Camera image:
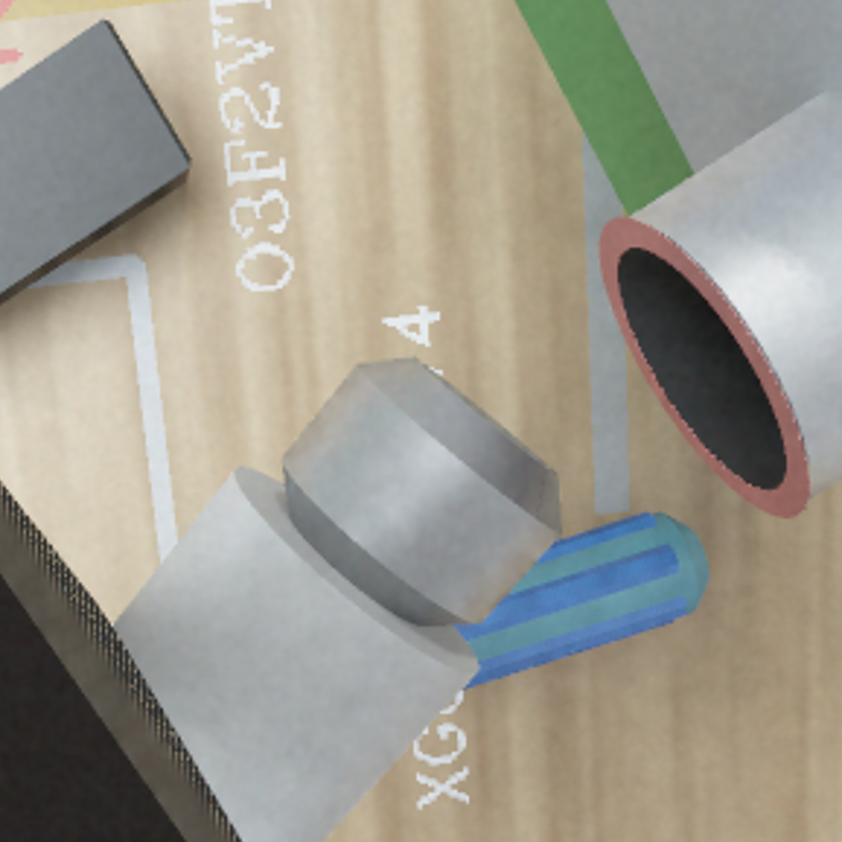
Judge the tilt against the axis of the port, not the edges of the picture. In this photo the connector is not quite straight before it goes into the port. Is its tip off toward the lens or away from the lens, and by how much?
Toward the lens, 12°
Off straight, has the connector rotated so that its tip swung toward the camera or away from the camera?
Toward the camera
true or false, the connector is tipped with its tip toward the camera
true
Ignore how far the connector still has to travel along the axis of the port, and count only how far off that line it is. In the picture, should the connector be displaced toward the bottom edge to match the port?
Yes
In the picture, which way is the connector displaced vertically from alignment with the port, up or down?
Up
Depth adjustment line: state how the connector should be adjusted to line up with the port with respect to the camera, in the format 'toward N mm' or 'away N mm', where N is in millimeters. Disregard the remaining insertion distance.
toward 1.6 mm
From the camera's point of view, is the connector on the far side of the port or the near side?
The far side
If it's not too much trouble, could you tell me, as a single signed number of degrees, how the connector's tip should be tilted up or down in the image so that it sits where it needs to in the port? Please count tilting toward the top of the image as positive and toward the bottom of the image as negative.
-18°
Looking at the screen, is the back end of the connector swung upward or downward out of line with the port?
downward
